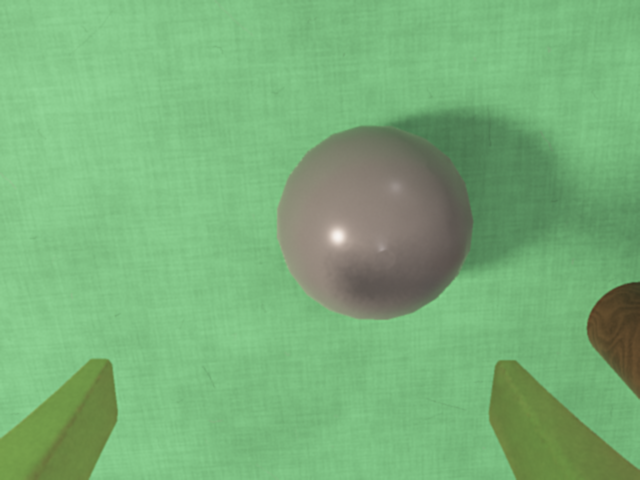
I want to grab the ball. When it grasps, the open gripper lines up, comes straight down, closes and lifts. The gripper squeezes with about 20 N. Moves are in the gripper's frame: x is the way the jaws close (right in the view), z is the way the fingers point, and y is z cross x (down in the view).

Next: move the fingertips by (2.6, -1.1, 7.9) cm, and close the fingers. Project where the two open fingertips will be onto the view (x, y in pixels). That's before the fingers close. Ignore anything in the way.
(263, 224) and (503, 226)

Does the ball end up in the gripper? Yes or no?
Yes

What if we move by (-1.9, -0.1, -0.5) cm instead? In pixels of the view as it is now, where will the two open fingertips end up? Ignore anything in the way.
(13, 400) and (408, 401)

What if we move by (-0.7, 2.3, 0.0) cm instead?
(94, 474) and (449, 473)

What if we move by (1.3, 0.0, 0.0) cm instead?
(177, 388) and (552, 389)

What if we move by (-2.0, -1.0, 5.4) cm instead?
(98, 253) and (374, 255)

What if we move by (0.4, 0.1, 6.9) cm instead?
(194, 267) and (442, 269)
